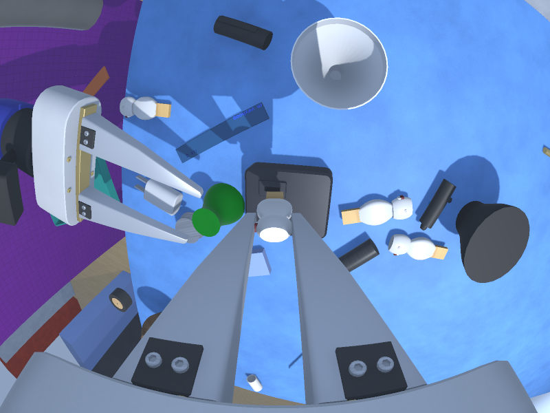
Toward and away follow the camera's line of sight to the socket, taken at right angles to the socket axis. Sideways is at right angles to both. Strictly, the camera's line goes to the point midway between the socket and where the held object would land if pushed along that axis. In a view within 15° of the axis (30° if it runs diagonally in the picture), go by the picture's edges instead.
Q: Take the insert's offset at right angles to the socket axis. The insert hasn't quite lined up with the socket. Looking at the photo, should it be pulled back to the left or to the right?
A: It should be pulled back to the left.
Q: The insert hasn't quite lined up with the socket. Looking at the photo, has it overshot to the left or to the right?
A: It has overshot to the right.
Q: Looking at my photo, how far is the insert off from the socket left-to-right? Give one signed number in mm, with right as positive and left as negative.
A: +4 mm
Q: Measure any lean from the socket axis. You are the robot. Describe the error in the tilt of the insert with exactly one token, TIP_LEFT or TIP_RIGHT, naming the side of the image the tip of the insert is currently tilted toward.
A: TIP_LEFT
